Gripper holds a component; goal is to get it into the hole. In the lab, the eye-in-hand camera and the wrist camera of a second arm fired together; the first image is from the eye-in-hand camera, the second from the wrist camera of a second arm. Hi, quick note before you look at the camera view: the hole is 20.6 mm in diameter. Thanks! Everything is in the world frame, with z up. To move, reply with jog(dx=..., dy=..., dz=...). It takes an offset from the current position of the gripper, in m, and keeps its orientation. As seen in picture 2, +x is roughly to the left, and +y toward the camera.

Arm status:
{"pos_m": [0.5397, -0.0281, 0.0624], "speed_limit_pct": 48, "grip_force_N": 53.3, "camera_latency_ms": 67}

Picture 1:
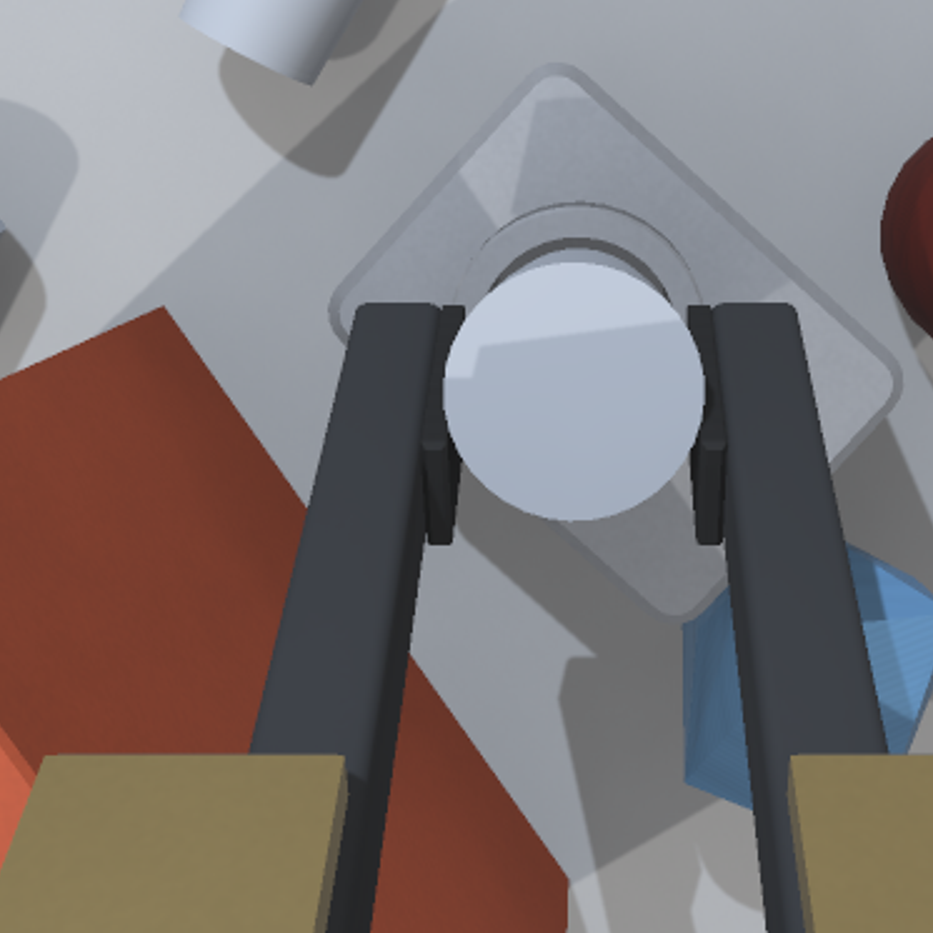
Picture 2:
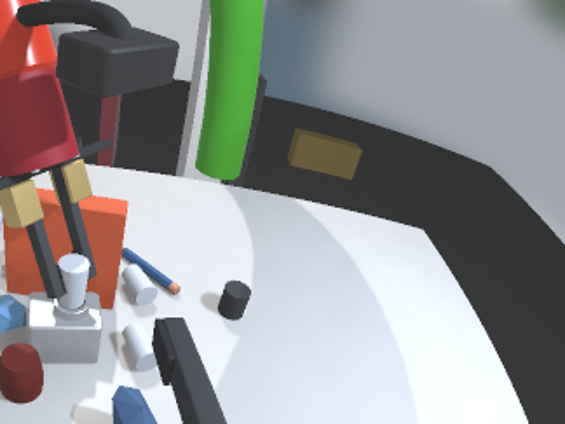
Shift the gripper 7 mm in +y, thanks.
jog(dx=0.0000, dy=0.0070, dz=0.0000)
